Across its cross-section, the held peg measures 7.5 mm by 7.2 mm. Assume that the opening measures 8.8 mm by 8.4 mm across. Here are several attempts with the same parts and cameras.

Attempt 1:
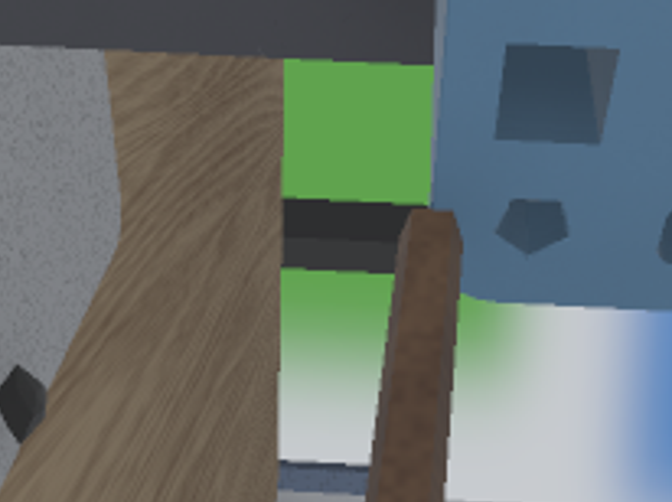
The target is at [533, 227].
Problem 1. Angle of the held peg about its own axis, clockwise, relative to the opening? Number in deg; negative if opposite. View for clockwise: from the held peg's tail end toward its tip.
-1.2

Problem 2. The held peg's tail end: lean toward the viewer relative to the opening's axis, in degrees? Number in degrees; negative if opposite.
-0.3

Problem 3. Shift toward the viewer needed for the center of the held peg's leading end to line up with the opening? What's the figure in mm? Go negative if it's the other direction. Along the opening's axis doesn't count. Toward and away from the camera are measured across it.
-2.4
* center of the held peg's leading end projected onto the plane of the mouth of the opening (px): [432, 215]
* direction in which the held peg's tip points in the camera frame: [0.10, -0.74, 0.67]

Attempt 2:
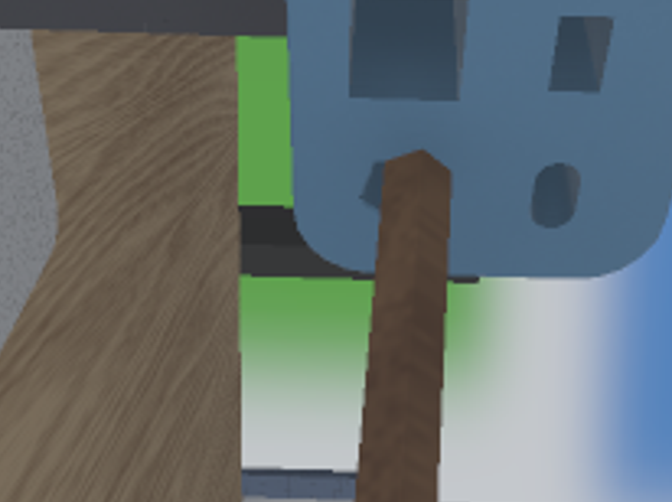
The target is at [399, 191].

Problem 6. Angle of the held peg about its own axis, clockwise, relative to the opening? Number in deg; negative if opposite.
-28.7

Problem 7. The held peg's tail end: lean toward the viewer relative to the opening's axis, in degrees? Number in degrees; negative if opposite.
-10.1

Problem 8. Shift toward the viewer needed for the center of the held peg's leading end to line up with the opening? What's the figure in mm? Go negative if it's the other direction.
-4.0
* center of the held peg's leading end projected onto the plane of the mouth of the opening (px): [416, 162]
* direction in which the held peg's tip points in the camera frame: [0.07, -0.84, 0.54]

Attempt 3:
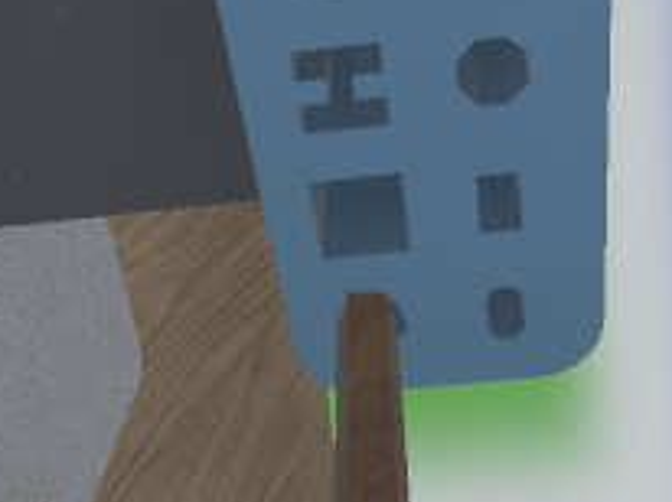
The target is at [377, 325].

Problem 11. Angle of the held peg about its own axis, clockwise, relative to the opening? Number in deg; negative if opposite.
7.3

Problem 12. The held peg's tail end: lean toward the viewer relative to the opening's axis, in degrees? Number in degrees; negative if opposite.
7.9

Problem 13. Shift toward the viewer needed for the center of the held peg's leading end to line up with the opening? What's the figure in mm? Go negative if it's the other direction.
-11.0
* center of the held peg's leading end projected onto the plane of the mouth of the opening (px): [367, 260]
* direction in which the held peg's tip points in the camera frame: [-0.02, -0.57, 0.82]

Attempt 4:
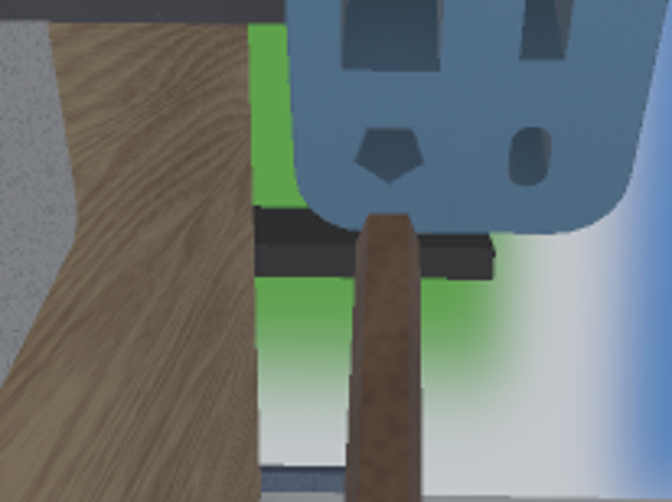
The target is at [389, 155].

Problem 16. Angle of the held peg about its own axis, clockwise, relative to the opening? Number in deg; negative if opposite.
0.0

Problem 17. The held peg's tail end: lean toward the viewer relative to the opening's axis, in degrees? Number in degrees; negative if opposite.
0.0

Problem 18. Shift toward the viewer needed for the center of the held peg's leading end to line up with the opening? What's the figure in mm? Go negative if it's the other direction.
0.0
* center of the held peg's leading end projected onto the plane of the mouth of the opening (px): [389, 155]
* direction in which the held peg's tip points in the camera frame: [0.02, -0.73, 0.68]

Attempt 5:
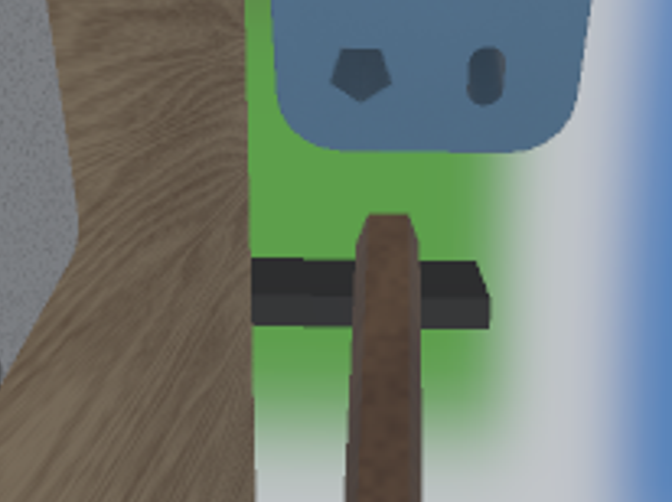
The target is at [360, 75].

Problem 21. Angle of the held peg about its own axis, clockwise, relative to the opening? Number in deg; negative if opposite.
0.0

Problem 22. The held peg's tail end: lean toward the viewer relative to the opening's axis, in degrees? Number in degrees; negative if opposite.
-2.9
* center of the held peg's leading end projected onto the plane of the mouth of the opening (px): [390, 76]
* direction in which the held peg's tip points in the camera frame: [0.02, -0.73, 0.68]

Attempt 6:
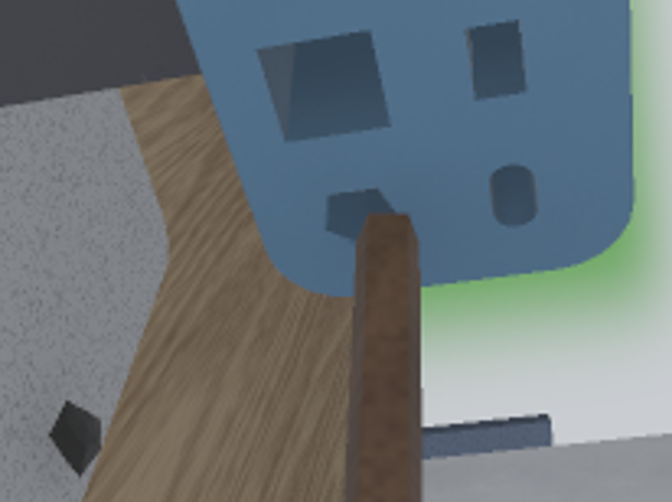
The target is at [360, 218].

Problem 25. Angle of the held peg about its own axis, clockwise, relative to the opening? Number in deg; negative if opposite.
11.2

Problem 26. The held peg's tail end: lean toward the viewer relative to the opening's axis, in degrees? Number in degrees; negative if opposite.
2.8

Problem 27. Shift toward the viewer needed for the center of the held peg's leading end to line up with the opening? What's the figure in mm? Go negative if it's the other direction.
2.1
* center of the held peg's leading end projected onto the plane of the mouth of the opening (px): [388, 232]
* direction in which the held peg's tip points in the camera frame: [0.02, -0.73, 0.68]

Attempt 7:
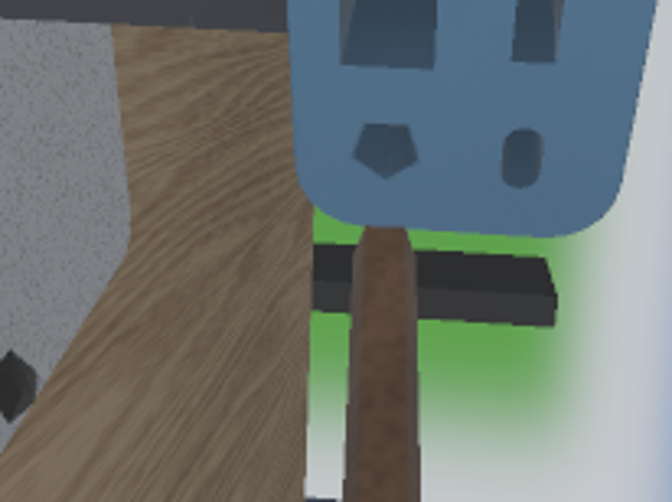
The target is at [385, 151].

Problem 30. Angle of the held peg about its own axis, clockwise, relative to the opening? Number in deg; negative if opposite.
0.0

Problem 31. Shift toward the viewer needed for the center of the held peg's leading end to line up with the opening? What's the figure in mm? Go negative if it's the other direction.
0.2
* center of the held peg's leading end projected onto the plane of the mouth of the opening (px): [398, 154]
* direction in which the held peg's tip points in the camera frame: [0.02, -0.71, 0.71]
